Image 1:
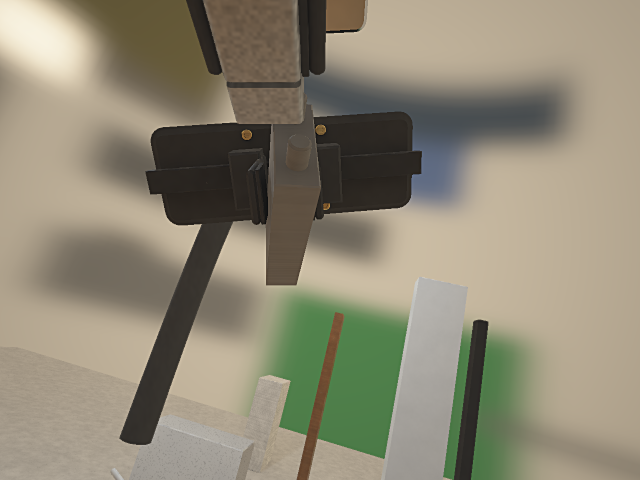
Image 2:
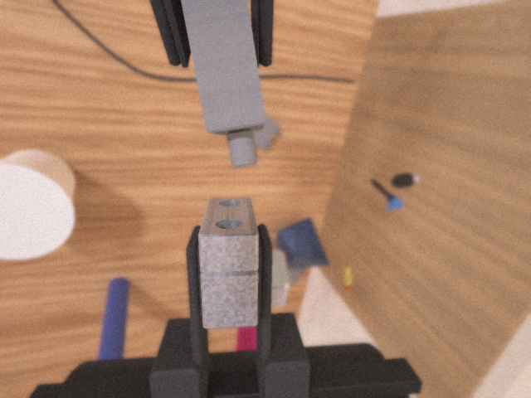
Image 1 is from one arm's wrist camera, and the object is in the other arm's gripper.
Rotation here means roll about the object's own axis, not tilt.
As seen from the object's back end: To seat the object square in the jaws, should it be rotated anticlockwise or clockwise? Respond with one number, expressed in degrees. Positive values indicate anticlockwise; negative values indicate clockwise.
-1
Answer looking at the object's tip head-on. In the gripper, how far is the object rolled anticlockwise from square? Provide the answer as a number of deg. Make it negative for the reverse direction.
-1
